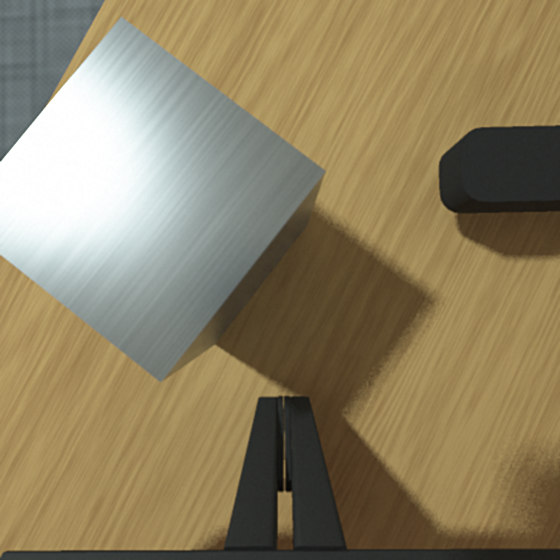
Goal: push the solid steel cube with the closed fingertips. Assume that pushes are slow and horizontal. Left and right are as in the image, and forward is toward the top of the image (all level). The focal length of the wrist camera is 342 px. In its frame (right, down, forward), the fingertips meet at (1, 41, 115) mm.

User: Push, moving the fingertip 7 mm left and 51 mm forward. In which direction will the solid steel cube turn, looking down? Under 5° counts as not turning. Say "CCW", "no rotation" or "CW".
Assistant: CCW

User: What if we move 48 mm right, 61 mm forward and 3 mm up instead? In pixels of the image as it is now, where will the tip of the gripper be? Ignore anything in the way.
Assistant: (425, 220)

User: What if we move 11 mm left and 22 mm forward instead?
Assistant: (251, 336)

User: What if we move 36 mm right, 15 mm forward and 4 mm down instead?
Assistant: (387, 354)
